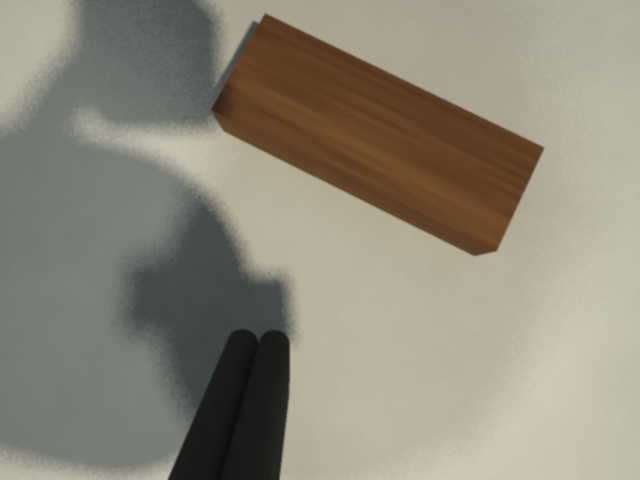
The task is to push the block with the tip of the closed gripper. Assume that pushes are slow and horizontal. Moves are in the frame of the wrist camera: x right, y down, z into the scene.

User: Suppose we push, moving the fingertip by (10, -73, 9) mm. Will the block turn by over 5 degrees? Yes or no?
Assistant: Yes

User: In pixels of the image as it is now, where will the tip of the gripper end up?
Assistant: (302, 86)

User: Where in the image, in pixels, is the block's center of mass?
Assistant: (373, 139)
